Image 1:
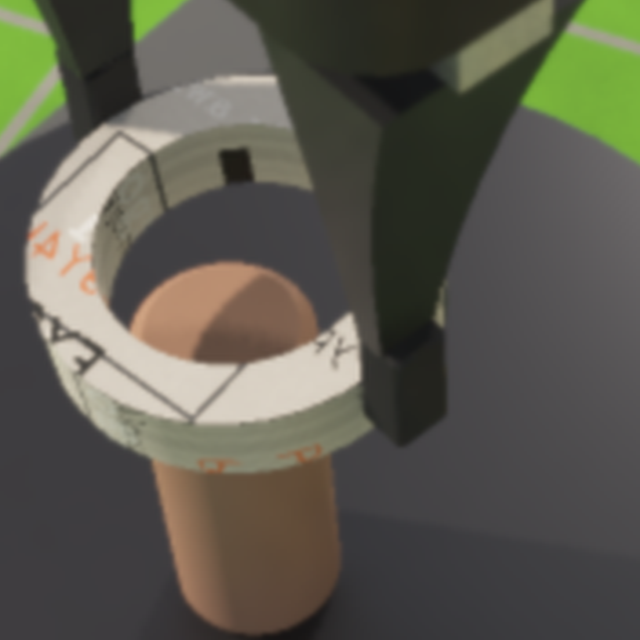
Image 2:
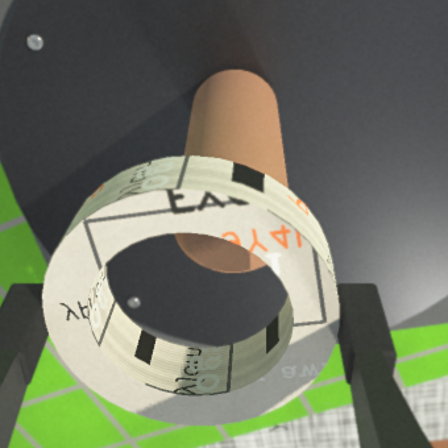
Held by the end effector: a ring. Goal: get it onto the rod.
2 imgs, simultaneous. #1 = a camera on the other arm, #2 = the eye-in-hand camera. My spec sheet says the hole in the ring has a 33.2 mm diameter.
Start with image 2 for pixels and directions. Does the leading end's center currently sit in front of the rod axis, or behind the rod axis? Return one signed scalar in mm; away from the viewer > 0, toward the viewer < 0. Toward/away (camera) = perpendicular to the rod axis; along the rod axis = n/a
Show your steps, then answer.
Image 2: leading end at (198, 276), rod at (232, 232)
Image 1: leading end at (248, 295), rod at (221, 328)
Let g be the gap along the axis, d the offset away from image 2's camera, and s the offset to the right in image 2
s ≈ -6.0 mm
In image 2 it looks 7.9 mm out along the axis: 0.59 g + 0.81 d + 0.04 s = 7.9
In image 1 it looks 3.8 mm across the axis (right is positive): 0.89 d - 0.45 s = 3.8
Solving: g = 12.1 mm, d = 1.2 mm
Answer: 1.2
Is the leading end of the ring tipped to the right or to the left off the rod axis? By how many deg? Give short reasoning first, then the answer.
Leading end at (198, 276)
10 mm back along its center line: (191, 313)
If it were straight, that would be at (194, 316)
The difference has a component of 2.9 px to the left
At about 6.11 px/mm, that's 2.9 / 6.11 = 0.5 mm
Its rear end leans asin(0.5 / 10) = 3° that way, so its leading end points to the right
Answer: right, 3°
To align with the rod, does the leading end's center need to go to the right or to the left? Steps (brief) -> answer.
Leading end at (198, 276), rod at (232, 232)
Gap along the axis ≈ 12.1 mm
Pushed straight on, it lands at (201, 235)
Its miss has a component of 30.8 px to the left
Scale that way ≈ 5.1 px/mm
Offset = 30.8 / 5.1 = 6.0 mm
Answer: right
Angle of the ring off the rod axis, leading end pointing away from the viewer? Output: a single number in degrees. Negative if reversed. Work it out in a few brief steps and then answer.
If it were straight, the ring would be seen about 41° from end-on
It's seen about 37° from end-on
Its rear end leans 41 - 37 = 4° toward the viewer, so its leading end points away from the viewer
Answer: 4
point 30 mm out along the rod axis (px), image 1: (196, 171)
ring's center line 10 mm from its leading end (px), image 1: (238, 248)
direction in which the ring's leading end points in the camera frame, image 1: [0.02, 0.56, 0.83]
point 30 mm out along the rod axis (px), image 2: (230, 350)
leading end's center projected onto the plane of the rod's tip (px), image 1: (257, 354)
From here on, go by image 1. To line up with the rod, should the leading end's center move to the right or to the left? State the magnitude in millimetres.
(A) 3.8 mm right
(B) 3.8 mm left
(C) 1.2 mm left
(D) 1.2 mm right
B
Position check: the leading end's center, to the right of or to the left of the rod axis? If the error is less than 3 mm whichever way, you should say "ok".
right
